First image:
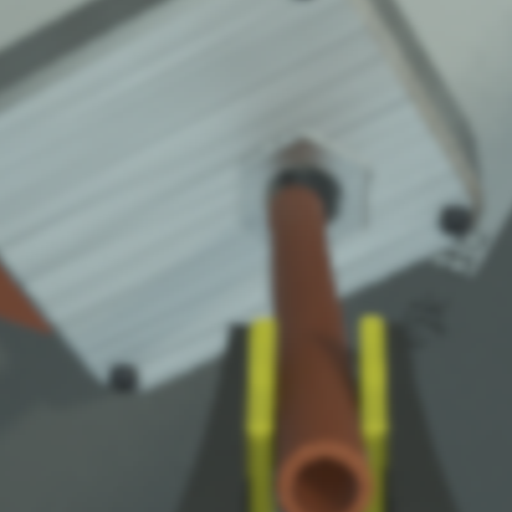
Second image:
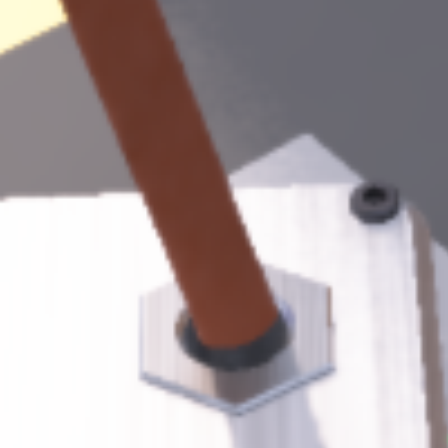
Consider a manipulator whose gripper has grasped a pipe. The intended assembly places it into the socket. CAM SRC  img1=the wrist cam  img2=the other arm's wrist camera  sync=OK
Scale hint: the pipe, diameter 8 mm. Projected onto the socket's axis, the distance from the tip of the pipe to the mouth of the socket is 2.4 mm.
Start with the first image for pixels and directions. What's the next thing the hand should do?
Tilt the pipe's rear end 19° away from the viewer, pivoting on its tip. Move the pipe 1.2 mm to the right and 1.2 mm toward the viewer. Then push it straight in.

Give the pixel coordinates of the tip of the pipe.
(295, 214)

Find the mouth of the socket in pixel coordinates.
(303, 198)

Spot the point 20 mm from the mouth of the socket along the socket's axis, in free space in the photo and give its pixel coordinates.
(302, 276)

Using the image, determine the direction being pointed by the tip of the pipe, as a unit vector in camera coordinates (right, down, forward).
[-0.04, -0.25, 0.97]

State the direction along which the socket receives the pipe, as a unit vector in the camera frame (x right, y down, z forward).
[0.00, -0.55, 0.84]

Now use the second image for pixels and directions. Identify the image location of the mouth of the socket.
(235, 326)

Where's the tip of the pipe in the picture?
(238, 321)

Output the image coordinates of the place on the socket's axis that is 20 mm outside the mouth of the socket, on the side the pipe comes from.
(222, 174)

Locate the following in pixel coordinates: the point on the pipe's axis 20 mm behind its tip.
(168, 149)

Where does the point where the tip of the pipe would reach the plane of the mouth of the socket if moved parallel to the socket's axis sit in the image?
(239, 338)

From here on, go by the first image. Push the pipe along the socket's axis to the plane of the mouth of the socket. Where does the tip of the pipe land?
(295, 205)

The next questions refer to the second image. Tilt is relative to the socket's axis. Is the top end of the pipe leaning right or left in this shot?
Left.

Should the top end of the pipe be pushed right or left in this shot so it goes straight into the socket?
Right.
